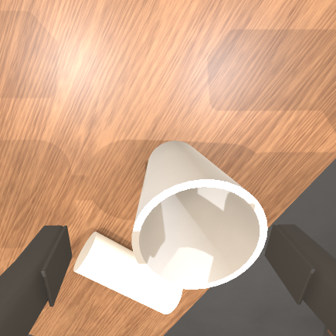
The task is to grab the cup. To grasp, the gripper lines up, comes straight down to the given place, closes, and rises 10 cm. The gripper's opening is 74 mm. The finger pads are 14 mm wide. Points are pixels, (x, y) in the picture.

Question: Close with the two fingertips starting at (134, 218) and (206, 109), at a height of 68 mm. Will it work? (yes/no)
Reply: no
